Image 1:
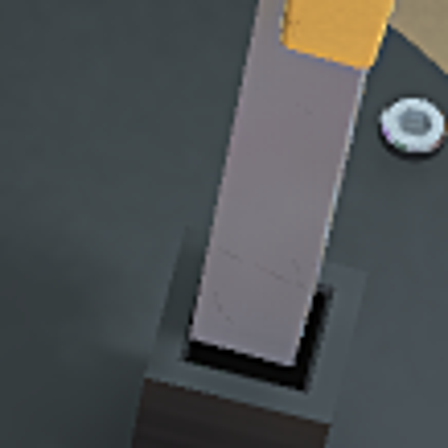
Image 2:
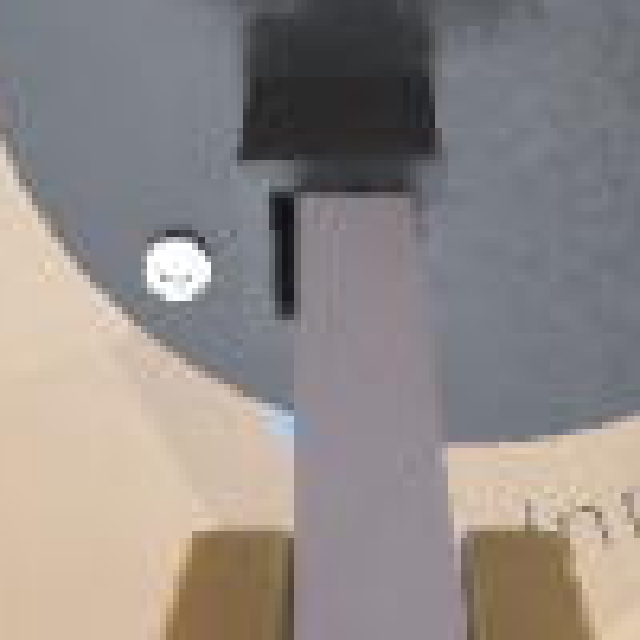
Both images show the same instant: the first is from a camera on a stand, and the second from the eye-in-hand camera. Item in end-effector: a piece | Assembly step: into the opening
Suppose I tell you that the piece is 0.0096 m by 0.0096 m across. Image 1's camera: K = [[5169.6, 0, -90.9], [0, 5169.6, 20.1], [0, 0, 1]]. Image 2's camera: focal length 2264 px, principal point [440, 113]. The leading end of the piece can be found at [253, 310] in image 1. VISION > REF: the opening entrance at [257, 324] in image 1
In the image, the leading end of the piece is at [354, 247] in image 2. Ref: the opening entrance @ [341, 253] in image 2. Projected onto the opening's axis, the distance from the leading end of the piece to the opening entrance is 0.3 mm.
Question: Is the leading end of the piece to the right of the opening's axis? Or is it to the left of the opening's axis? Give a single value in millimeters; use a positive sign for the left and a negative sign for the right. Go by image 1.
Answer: 0.6
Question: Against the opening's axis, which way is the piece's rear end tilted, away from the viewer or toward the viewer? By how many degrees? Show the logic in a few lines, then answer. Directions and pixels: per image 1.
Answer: If it were straight, the piece would be seen about 34° from end-on
It's seen about 35° from end-on
Its rear end leans 35 - 34 = 1° away from the viewer, so its tip points toward the viewer
=> 1° away
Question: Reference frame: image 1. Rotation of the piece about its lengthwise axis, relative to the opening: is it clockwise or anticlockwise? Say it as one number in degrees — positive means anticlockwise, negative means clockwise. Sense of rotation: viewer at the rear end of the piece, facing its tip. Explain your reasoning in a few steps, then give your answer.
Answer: Across its tip, its midline runs from [202, 296] to [304, 325]
Matched to the opening, that would run from [202, 298] to [305, 323]
So it's rolled about 2° clockwise
=> -2
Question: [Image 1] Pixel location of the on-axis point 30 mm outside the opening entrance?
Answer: [301, 132]
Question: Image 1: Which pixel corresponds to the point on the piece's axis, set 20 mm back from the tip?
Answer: [282, 180]
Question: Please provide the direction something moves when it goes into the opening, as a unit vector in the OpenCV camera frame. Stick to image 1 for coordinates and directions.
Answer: [-0.07, 0.59, 0.80]
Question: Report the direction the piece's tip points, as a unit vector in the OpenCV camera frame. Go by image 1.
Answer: [-0.07, 0.61, 0.79]
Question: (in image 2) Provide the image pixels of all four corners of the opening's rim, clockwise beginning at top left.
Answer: [274, 195], [404, 191], [407, 310], [280, 314]
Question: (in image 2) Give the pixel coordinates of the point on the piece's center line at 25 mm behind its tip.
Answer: [361, 371]
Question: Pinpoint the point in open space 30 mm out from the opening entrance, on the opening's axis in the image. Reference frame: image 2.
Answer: [338, 408]
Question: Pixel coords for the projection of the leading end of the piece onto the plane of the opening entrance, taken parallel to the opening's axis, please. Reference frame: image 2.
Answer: [354, 246]
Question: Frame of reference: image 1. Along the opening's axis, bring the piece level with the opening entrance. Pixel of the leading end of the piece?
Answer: [253, 312]
